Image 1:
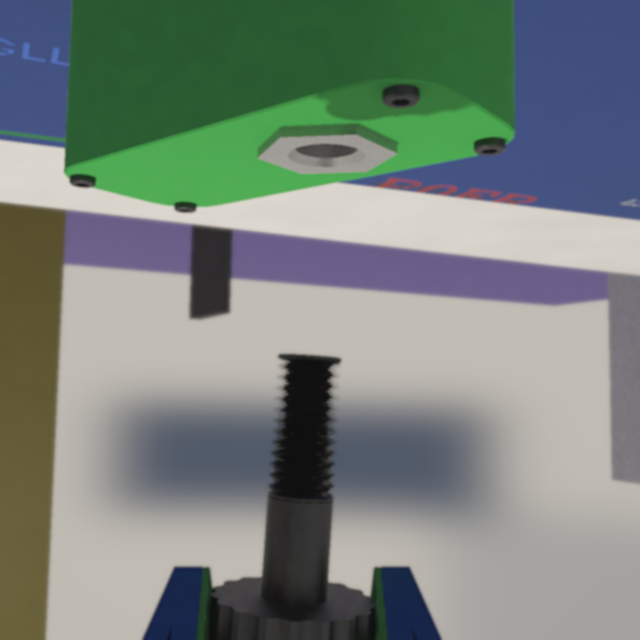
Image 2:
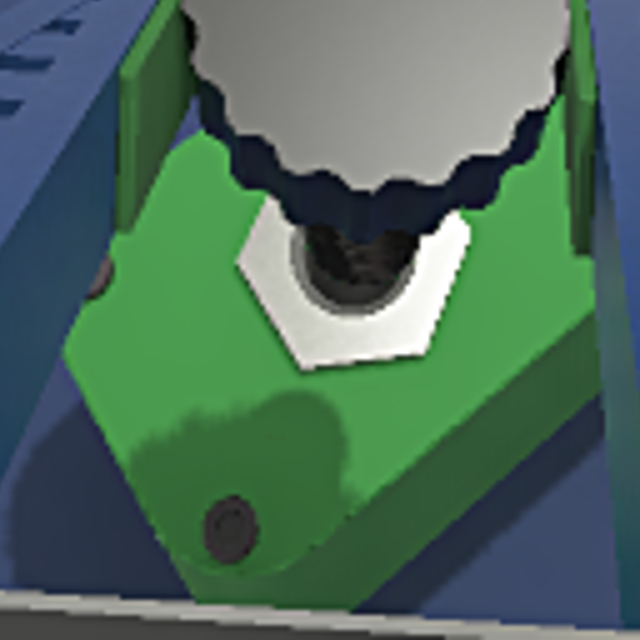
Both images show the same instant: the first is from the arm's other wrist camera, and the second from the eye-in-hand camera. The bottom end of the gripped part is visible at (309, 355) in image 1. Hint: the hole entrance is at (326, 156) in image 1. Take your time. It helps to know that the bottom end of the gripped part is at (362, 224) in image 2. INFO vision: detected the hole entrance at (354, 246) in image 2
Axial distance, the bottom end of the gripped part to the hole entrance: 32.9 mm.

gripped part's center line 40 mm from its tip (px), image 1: (291, 633)
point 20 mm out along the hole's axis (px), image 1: (324, 277)
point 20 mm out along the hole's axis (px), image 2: (348, 174)
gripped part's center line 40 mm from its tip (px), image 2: (380, 11)
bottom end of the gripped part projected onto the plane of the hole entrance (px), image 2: (370, 339)
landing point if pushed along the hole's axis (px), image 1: (313, 139)
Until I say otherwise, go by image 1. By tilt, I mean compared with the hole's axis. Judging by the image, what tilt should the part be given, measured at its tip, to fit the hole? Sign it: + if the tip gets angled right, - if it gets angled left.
-3°
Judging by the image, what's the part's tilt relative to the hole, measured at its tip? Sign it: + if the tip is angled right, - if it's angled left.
3°
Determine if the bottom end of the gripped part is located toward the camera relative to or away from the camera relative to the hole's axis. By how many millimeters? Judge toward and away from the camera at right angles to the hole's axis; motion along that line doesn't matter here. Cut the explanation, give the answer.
toward, 8.2 mm
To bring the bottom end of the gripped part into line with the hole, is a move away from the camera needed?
yes
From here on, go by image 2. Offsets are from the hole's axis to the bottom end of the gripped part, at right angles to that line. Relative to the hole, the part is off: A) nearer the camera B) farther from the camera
A
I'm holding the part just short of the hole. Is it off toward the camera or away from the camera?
It's off toward the camera.
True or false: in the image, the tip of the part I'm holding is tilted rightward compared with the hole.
False
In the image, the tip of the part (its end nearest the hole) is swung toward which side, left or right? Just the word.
left
